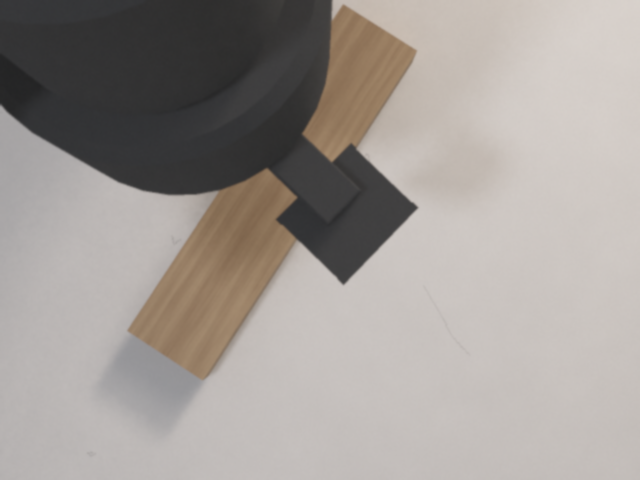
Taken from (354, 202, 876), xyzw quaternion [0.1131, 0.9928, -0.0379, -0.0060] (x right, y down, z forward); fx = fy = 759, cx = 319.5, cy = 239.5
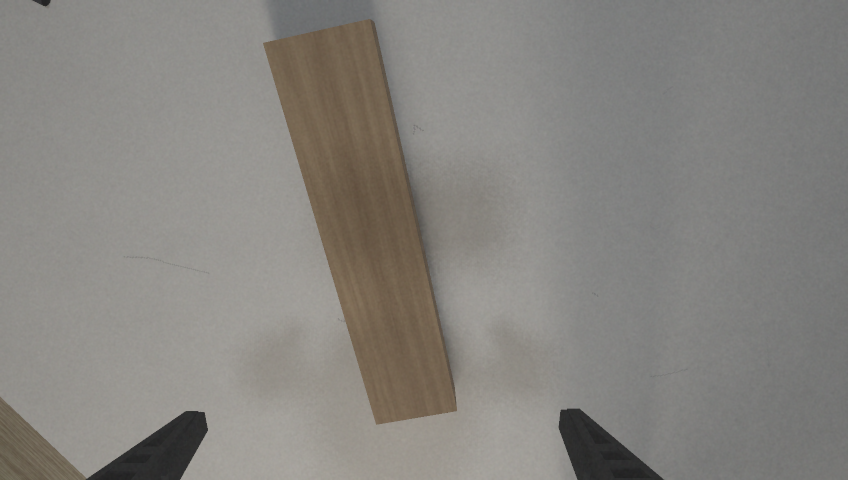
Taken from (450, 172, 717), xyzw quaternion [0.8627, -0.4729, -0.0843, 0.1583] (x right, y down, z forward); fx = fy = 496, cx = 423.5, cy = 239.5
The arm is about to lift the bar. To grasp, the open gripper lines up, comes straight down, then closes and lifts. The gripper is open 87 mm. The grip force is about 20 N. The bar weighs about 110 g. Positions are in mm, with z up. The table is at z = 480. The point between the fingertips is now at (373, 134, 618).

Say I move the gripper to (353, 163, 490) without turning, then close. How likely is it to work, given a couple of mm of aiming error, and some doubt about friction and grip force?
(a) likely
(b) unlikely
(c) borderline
c

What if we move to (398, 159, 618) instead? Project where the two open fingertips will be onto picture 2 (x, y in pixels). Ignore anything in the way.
(151, 298) and (541, 296)

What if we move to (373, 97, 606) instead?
(346, 448) and (652, 446)

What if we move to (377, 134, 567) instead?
(272, 309) and (527, 307)
